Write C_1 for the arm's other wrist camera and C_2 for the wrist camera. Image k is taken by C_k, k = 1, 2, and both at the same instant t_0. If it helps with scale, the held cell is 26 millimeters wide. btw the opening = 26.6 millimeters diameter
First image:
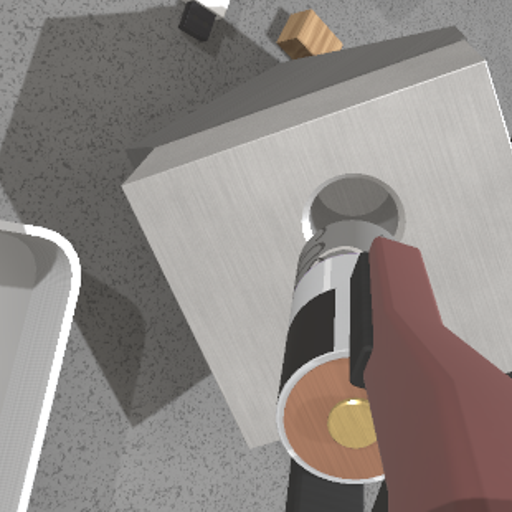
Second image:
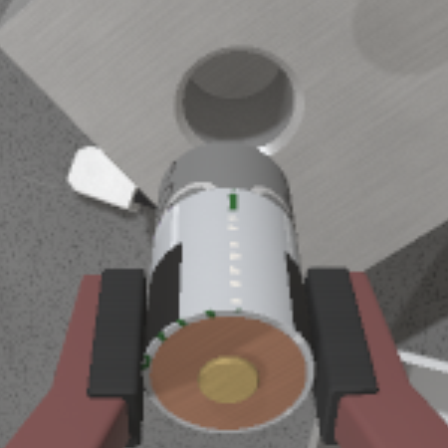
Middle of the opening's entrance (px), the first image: x=353, y=222
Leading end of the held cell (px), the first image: x=352, y=270
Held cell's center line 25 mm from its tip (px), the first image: x=353, y=331
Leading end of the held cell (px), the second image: x=224, y=199
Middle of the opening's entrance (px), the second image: x=239, y=106
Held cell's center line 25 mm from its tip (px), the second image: x=226, y=275
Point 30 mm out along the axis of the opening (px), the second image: x=247, y=169
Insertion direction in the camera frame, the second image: [0.01, -0.60, 0.80]
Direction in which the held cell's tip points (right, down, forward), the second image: [0.03, -0.60, 0.80]
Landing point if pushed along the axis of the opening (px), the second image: x=218, y=115
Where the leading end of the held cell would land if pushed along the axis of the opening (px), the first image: x=351, y=205
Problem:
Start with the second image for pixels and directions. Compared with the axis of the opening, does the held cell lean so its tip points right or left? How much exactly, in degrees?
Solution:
1 degree right
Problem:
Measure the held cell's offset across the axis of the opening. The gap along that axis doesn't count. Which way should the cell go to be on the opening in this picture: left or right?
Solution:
right
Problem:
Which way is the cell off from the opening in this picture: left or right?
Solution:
left
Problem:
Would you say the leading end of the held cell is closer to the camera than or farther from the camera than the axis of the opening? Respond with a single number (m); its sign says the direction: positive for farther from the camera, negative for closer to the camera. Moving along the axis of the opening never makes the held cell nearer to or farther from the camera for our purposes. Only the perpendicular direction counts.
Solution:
+0.0018
